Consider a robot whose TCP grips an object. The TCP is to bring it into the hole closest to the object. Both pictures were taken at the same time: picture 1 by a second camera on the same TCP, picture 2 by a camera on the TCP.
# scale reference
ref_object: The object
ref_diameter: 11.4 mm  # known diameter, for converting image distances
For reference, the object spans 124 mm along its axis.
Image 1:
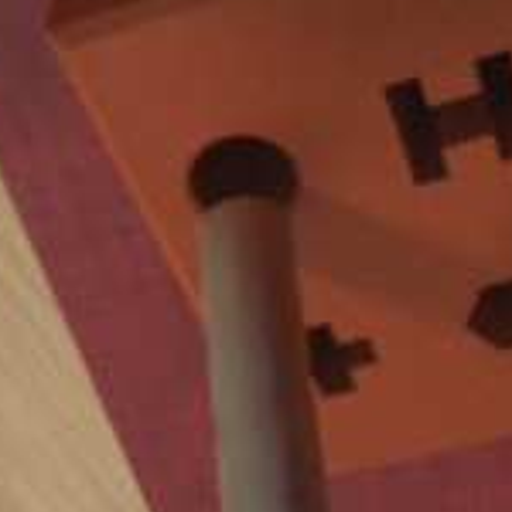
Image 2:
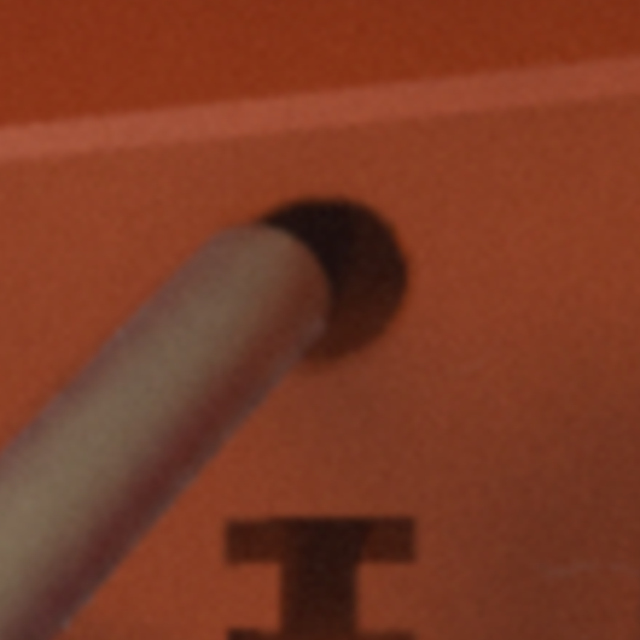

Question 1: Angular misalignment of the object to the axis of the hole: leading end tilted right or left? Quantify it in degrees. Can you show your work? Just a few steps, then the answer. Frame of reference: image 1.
Leading end at (243, 221)
30 mm back along its center line: (266, 428)
If it were straight, that would be at (241, 398)
The difference has a component of 26.8 px right
At about 9.2 px/mm, that's 26.8 / 9.2 = 2.9 mm
Its tail end leans asin(2.9 / 30) = 6° that way, so its leading end points left
Answer: left, 6°
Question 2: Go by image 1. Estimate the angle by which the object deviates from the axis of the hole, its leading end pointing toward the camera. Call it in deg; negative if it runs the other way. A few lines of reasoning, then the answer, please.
If it were straight, the object would be seen about 39° from end-on
It's seen about 49° from end-on
Its tail end leans 49 - 39 = 10° away from the camera, so its leading end points toward the camera
Answer: 10
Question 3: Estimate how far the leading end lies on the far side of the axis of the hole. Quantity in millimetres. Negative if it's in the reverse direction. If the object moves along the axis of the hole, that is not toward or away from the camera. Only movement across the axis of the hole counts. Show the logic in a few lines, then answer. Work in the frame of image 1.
Image 1: leading end at (243, 221), hole at (244, 183)
Image 2: leading end at (260, 291), hole at (314, 287)
Let g be the gap along the axis, d the offset away from image 1's camera, and s the offset to the right in image 1
s ≈ 0.0 mm
In image 1 it looks 4.6 mm out along the axis: 0.6 g + 0.8 d = 4.6
In image 2 it looks -3.6 mm across the axis (right is positive): -1.0 d + 0.04 s = -3.6
Solving: g = 2.9 mm, d = 3.6 mm
Answer: 3.6
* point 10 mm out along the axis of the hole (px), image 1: (243, 235)
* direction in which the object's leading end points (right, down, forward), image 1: [-0.11, -0.86, 0.50]
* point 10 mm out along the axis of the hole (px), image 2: (288, 345)
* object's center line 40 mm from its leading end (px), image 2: (14, 558)
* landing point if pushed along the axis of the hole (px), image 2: (267, 275)
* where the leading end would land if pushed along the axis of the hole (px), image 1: (244, 207)
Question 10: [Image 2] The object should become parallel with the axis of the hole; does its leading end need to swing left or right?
left
